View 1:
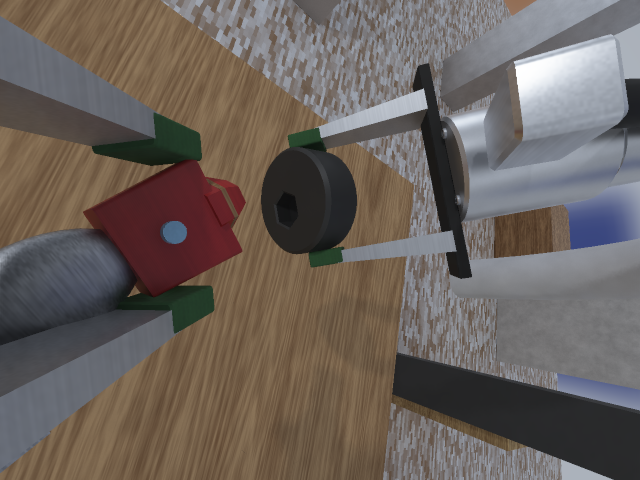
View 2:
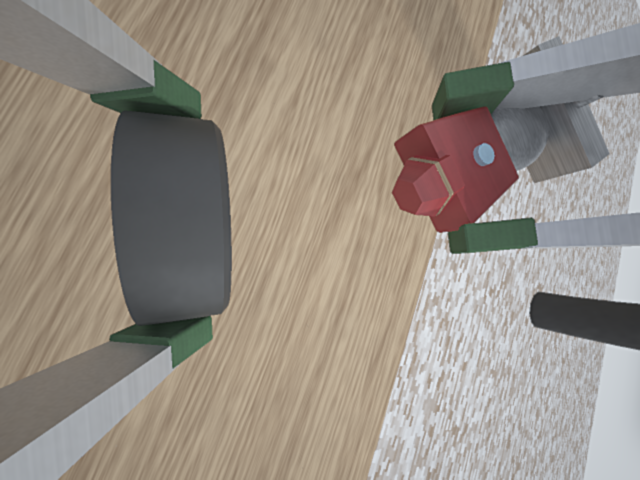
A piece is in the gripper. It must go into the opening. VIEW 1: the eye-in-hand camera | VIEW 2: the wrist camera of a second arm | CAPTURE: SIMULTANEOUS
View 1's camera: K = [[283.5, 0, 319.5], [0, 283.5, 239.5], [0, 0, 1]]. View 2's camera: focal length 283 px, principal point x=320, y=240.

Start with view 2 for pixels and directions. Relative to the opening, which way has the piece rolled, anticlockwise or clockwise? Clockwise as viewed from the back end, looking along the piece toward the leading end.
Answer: Clockwise
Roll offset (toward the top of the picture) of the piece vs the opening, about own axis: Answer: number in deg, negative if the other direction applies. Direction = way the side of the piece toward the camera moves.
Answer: 10
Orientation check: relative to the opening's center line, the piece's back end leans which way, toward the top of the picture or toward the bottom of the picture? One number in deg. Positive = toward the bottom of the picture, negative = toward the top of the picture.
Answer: -25
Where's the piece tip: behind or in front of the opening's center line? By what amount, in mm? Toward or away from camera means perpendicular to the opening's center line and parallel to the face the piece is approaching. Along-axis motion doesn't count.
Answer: 33.5 mm in front
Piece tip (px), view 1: x=234, y=196
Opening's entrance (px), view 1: x=285, y=210
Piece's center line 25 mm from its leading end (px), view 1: x=169, y=229
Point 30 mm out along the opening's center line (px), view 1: x=237, y=211
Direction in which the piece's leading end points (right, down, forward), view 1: [0.57, -0.50, 0.65]
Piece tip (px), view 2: x=406, y=197
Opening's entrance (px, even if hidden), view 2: x=219, y=209
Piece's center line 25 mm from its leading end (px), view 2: x=460, y=165
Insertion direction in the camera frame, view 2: [-0.92, 0.05, -0.40]
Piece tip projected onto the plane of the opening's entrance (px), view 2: x=230, y=194
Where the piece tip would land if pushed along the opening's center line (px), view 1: x=328, y=198
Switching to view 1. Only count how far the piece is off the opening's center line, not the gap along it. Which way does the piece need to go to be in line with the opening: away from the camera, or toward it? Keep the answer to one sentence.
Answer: It needs to go away from the camera.
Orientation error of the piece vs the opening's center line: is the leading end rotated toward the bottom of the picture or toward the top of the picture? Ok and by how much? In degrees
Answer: 25 deg up
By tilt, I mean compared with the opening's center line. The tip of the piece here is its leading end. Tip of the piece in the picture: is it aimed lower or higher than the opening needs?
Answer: higher
